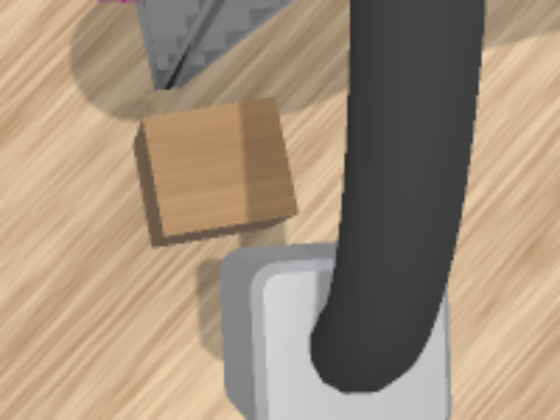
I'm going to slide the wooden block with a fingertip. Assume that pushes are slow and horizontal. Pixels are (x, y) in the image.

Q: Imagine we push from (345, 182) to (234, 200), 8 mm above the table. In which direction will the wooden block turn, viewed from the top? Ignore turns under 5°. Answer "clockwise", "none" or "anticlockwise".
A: clockwise

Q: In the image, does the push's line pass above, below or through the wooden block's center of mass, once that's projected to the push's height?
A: Below it

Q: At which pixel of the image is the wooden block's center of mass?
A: (210, 176)

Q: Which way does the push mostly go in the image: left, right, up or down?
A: left
